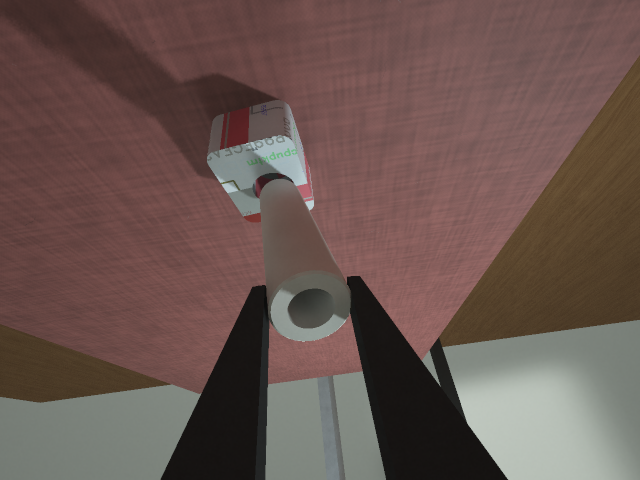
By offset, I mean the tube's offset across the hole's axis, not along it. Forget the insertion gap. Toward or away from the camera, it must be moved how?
Toward the camera

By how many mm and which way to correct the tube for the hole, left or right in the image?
4 mm left

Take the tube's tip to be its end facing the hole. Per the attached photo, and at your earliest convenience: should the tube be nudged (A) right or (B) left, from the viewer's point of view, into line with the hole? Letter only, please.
B

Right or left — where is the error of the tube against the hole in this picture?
Right

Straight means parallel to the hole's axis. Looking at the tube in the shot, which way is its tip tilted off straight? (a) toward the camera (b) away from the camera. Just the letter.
b

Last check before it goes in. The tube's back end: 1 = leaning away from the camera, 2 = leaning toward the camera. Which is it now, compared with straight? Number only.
2

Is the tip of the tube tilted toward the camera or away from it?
away

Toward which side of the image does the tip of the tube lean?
Left

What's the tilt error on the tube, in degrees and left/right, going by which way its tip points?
3.5° left
